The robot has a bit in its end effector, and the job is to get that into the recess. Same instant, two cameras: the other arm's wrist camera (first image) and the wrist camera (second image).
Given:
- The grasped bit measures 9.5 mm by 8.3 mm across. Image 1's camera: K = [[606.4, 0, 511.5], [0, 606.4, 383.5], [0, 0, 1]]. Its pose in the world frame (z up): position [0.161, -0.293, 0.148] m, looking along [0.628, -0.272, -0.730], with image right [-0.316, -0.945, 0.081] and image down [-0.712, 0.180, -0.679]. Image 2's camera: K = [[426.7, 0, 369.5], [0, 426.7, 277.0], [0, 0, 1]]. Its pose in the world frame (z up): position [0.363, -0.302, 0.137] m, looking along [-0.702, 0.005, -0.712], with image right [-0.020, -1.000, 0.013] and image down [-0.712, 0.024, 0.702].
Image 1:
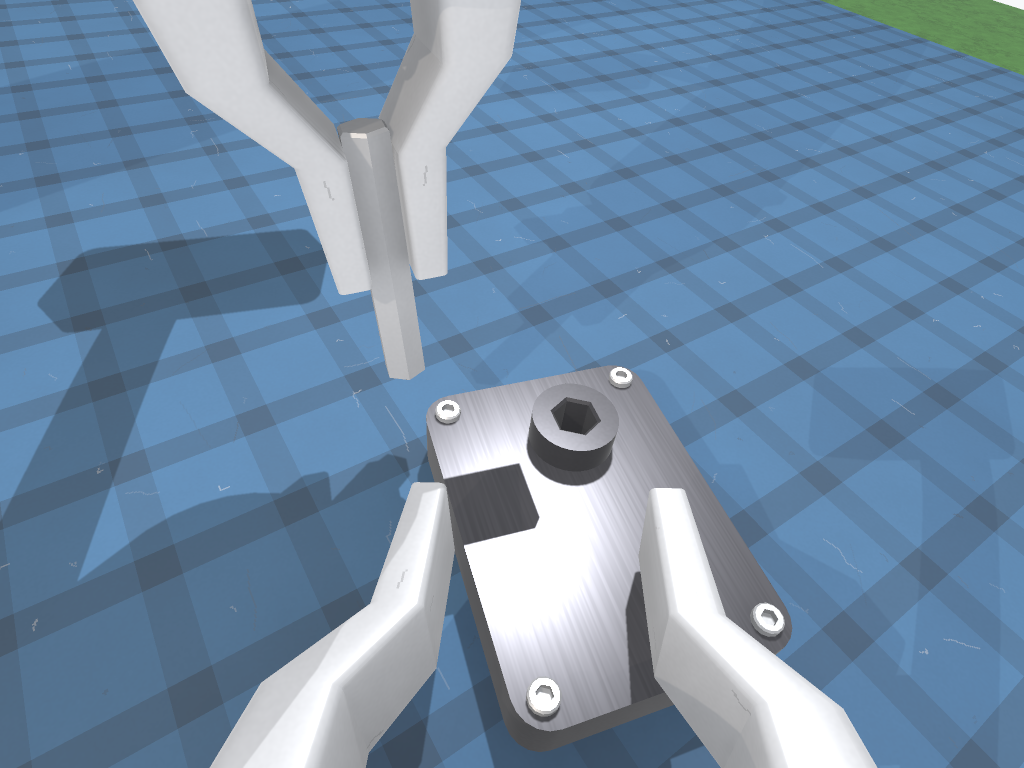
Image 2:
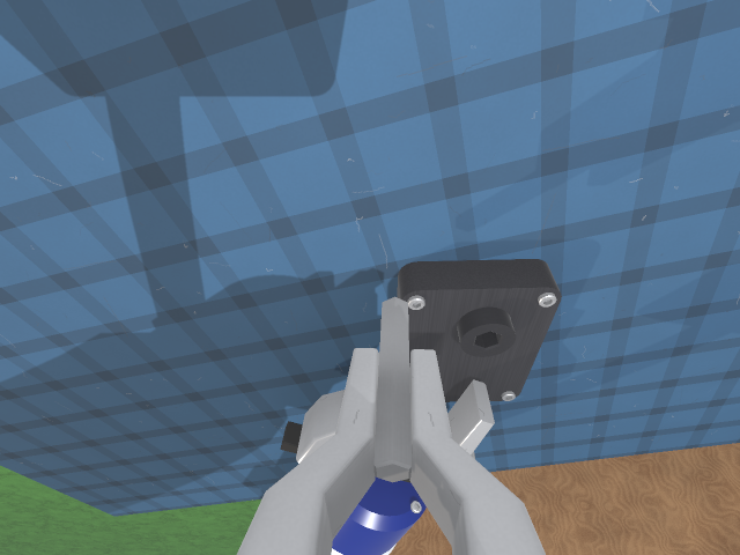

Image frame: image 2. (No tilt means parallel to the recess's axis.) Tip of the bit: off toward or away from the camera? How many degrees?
Away, 7°
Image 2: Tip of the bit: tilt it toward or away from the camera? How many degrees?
Toward, 7°
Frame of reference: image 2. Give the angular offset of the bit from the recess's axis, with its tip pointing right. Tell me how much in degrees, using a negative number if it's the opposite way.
2
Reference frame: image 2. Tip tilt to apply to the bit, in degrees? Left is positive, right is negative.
+2°
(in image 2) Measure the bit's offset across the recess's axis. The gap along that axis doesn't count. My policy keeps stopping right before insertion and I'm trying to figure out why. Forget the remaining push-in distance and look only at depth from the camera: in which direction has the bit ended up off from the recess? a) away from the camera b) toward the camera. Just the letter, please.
b
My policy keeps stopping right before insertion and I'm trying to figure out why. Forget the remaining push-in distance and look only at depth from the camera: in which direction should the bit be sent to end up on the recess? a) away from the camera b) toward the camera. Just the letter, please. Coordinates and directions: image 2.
a
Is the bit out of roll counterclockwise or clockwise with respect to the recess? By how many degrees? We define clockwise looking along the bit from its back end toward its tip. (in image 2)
0°
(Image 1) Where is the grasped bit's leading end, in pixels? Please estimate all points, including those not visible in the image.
(405, 369)
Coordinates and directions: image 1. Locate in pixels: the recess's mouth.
(575, 415)
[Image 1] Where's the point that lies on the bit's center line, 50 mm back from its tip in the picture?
(367, 153)
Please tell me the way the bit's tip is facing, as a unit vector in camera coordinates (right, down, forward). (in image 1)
[0.02, 0.74, 0.67]
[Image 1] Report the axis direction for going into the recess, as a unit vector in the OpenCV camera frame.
[-0.08, 0.68, 0.73]
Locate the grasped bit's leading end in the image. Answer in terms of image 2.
(395, 306)
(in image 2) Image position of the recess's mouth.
(488, 341)
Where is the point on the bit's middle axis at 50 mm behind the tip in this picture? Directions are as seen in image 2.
(393, 452)
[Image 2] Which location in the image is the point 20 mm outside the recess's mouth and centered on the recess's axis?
(500, 390)
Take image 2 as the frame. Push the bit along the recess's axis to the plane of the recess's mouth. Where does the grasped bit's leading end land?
(394, 302)
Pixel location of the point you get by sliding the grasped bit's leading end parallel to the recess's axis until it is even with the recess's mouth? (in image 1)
(406, 374)
